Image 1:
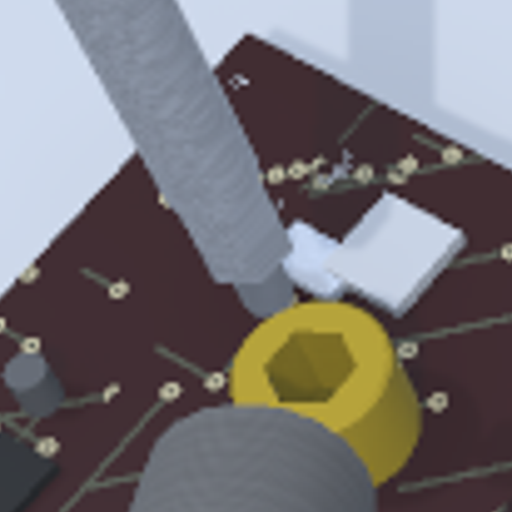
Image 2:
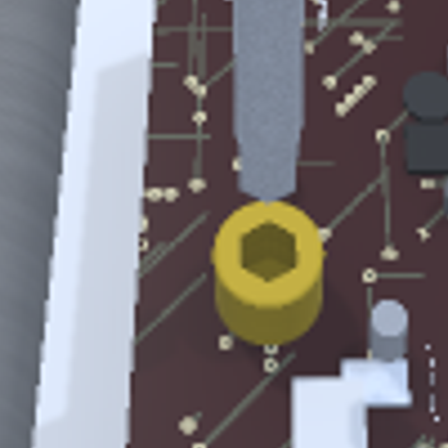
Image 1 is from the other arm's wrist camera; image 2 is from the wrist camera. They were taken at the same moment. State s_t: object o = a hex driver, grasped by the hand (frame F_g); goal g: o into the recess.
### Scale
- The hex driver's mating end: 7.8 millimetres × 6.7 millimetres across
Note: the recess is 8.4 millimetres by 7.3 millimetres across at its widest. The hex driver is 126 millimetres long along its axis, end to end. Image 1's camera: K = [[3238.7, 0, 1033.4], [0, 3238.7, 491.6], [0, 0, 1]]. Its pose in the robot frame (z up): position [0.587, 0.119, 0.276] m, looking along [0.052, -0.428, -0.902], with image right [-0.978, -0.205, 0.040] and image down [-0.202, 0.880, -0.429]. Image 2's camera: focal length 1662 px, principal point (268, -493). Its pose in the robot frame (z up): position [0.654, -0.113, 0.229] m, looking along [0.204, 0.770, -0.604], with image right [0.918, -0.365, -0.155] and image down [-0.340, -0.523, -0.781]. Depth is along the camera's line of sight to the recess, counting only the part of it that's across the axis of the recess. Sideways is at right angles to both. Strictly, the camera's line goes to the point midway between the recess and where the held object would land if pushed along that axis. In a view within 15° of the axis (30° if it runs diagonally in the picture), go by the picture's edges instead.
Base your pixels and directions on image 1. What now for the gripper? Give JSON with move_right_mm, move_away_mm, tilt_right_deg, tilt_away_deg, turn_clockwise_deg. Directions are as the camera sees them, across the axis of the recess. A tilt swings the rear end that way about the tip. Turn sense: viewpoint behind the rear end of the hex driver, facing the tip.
{"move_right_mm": 0.0, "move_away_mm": 0.0, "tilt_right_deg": 0, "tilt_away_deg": 0, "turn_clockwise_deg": 0}
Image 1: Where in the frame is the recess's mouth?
(310, 367)
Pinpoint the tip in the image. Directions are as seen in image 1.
(249, 251)
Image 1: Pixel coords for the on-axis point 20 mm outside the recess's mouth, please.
(241, 235)
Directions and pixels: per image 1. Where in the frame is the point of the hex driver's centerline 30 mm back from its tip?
(128, 21)
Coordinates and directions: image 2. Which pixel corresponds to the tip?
(268, 176)
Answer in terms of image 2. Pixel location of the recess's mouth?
(268, 251)
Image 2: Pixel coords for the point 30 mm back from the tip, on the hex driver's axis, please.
(268, 29)
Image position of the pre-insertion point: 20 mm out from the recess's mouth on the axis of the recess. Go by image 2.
(268, 166)
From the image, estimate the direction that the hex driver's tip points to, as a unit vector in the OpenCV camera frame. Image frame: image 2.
[0.00, 0.79, 0.61]
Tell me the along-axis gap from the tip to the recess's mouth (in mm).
18 mm
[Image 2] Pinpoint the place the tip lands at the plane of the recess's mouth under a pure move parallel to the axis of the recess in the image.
(268, 251)
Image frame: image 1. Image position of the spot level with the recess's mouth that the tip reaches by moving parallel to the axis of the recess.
(309, 367)
